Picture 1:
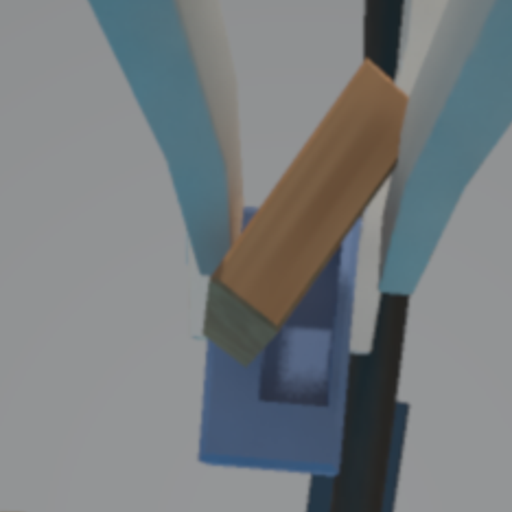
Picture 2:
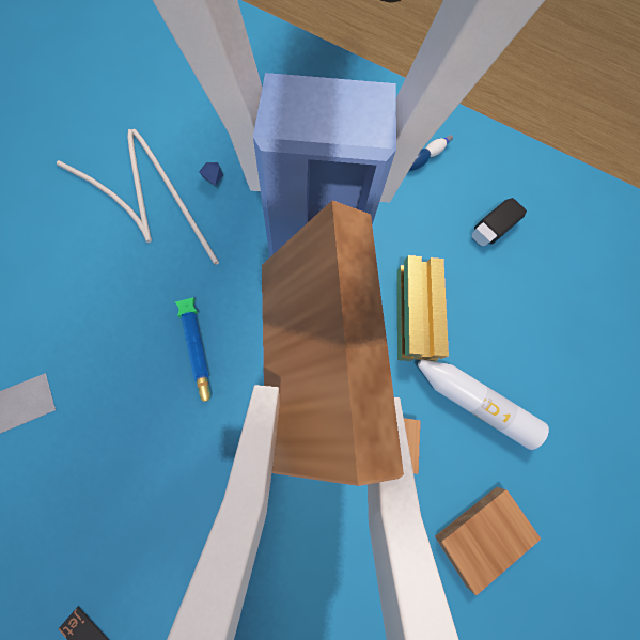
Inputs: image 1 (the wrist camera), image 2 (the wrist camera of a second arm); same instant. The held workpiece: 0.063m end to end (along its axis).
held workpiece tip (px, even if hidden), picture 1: (273, 283)
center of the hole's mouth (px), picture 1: (300, 314)
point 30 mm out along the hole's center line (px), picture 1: (302, 278)
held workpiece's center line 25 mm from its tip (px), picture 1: (287, 257)
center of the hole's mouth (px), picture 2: (334, 216)
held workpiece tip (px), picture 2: (309, 240)
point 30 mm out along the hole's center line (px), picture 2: (328, 305)
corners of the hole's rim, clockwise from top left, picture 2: (307, 159), (376, 165), (352, 256), (304, 252)
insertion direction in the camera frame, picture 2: [0.08, -0.93, 0.37]
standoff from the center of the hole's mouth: 11.8 mm
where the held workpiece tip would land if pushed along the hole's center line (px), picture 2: (312, 207)
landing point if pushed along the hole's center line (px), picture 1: (274, 297)
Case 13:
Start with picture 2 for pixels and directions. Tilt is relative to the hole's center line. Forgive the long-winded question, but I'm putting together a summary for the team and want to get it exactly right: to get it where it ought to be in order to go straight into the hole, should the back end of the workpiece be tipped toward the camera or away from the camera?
Toward
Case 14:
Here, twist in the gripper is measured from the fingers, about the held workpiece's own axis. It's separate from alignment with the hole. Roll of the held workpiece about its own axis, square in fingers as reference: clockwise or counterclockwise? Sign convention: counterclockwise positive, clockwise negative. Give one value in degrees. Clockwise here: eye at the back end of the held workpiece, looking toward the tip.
-32
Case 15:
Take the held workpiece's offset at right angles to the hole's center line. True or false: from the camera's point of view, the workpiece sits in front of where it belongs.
True
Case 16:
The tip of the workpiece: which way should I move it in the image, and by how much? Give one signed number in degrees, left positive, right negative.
-8°
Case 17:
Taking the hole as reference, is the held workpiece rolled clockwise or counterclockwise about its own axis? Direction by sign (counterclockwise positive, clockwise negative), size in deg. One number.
-31
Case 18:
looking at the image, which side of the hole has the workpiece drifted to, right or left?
left
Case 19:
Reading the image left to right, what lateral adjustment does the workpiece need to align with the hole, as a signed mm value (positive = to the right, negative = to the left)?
+6.7 mm
